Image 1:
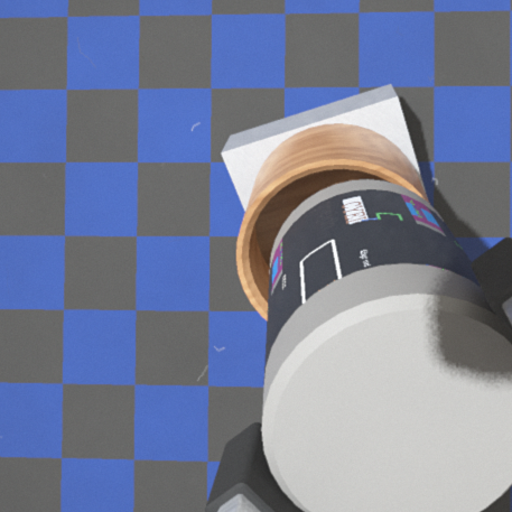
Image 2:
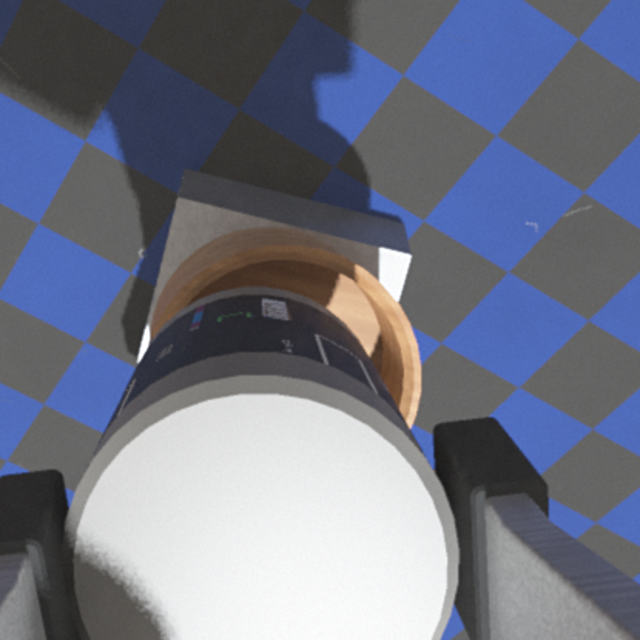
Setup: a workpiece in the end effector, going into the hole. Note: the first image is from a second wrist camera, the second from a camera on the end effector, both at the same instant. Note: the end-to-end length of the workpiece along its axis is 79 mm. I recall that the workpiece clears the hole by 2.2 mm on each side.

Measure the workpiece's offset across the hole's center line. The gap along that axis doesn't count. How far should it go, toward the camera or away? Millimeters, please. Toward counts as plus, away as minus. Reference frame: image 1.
-4 mm
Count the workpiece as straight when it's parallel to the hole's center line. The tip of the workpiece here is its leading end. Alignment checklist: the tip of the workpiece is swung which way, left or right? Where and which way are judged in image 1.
left
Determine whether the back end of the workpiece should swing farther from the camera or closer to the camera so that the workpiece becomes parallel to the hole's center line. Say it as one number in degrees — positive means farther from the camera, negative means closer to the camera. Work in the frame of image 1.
2
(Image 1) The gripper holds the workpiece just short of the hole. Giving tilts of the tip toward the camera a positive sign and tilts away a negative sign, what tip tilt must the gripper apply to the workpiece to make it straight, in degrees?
+2°
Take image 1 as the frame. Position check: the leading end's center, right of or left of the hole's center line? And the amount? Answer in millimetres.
7 mm right
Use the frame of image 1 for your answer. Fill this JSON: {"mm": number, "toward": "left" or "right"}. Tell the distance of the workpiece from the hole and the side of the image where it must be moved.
{"mm": 7, "toward": "left"}
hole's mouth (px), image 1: (340, 258)
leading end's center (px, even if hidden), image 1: (363, 266)
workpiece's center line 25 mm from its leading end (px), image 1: (373, 304)
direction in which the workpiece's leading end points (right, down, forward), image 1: [-0.13, -0.34, 0.93]
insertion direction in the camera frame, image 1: [-0.07, -0.37, 0.92]
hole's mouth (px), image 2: (282, 383)
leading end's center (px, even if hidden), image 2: (254, 407)
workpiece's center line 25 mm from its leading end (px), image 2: (255, 445)
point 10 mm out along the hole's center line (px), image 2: (287, 395)
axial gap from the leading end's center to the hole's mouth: 17 mm
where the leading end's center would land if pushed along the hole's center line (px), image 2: (249, 388)
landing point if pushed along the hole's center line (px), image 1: (360, 244)
